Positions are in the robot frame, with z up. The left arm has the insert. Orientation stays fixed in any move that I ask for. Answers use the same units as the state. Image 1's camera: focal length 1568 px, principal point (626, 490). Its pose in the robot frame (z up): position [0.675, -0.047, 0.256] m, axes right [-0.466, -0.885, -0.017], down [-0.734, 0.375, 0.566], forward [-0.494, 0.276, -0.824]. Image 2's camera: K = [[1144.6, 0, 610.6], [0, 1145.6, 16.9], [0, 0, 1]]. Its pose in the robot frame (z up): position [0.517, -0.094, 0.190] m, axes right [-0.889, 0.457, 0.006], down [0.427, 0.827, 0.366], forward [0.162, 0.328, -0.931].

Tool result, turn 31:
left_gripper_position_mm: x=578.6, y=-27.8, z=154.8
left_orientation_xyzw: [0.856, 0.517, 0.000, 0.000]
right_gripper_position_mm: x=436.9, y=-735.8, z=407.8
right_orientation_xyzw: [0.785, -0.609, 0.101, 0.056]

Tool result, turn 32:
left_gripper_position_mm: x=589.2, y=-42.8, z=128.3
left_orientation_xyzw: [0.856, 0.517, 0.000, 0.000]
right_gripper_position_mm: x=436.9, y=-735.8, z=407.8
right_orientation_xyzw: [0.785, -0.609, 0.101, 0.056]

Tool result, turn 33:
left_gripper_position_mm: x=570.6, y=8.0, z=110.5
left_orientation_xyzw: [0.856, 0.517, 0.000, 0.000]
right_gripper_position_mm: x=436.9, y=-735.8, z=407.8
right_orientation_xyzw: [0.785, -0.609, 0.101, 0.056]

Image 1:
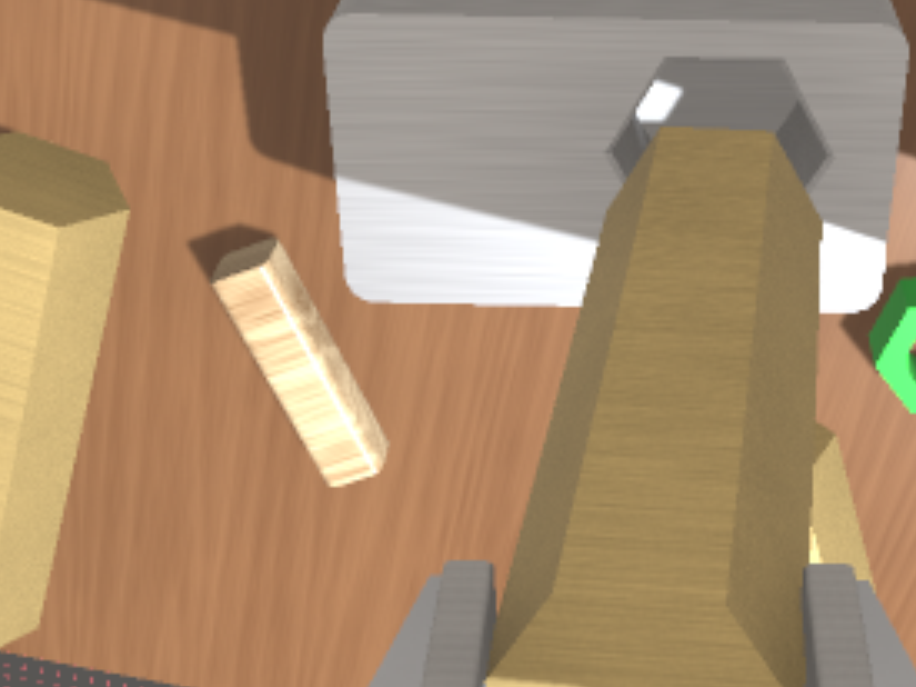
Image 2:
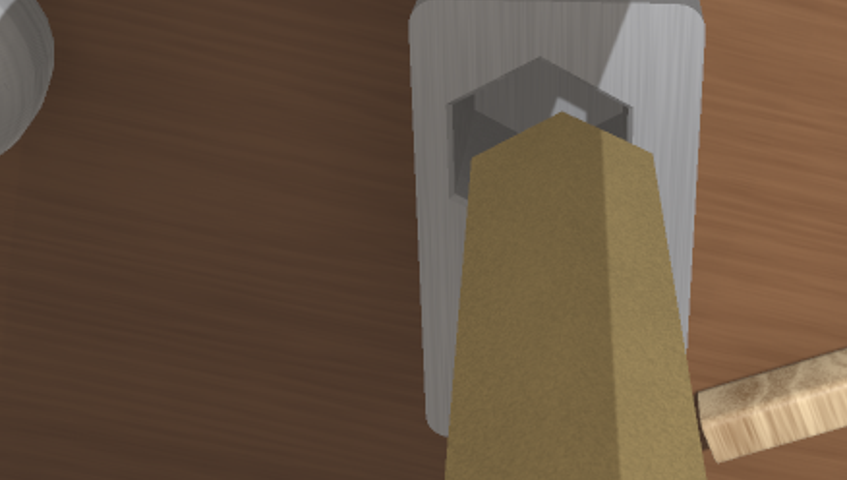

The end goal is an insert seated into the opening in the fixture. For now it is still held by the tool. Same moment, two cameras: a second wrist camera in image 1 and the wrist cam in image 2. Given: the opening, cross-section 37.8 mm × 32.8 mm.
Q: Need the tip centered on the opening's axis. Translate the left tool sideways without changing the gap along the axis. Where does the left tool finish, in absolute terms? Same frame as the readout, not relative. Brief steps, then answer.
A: Now at x=570.6, y=8.0, z=110.5
Move by x=3.7, y=-3.3, z=0.0
x: 570.6 + 3.7 = 574.3
y: 8.0 - 3.3 = 4.7
z: 110.5 + 0.0 = 110.5
Answer: x=574.3, y=4.7, z=110.5
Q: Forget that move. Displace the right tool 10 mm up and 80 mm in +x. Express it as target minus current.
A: x=80.0, y=0.0, z=10.0
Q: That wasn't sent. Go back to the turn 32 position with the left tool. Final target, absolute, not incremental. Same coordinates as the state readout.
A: x=589.2, y=-42.8, z=128.3
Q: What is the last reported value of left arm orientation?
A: [0.856, 0.517, 0.000, 0.000]
